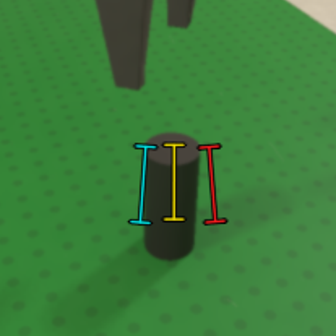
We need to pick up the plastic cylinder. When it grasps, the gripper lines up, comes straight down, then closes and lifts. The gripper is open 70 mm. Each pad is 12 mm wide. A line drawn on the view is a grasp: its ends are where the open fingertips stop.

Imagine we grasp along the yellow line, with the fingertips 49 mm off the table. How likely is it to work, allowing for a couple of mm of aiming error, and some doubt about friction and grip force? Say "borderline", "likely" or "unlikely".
likely
